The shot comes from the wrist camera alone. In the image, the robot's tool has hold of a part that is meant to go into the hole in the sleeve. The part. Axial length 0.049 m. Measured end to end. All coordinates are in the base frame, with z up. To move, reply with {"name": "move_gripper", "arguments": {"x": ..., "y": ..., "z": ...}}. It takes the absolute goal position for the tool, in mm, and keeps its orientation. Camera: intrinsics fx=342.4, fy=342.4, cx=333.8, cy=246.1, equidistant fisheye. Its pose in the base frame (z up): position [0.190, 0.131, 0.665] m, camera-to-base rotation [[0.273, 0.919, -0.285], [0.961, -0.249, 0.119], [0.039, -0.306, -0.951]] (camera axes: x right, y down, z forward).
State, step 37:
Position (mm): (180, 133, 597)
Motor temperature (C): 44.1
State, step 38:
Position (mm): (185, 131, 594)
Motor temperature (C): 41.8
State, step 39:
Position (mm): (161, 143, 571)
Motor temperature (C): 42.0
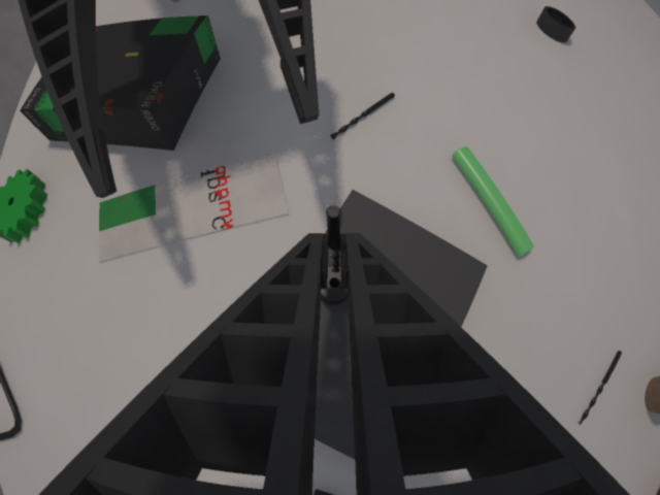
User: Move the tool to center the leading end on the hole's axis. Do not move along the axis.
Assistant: {"name": "move_gripper", "arguments": {"x": 163, "y": 143, "z": 571}}
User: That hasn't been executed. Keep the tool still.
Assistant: {"name": "move_gripper", "arguments": {"x": 161, "y": 143, "z": 571}}
